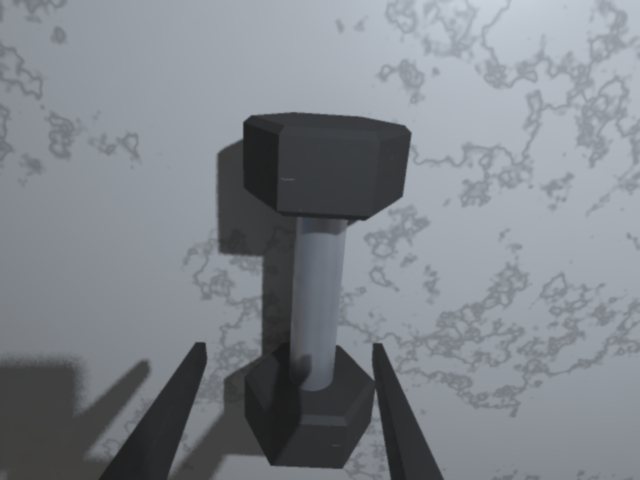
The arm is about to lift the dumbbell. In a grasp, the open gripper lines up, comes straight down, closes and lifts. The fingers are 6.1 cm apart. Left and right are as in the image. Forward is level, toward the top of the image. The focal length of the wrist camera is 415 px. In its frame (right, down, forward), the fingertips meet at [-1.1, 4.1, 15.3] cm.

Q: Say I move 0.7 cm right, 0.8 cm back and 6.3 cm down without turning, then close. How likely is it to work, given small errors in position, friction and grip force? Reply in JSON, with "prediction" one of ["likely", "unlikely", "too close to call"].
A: {"prediction": "too close to call"}

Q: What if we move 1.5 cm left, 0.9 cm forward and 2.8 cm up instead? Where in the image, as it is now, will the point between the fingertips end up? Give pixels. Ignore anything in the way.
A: [230, 383]

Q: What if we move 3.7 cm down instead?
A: [294, 300]

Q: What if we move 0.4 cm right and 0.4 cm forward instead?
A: [301, 341]

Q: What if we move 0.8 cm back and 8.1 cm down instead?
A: [299, 273]

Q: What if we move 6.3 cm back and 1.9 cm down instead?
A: [295, 438]

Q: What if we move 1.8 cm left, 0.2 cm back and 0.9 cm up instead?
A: [236, 370]

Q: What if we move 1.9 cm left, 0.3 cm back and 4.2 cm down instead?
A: [255, 300]
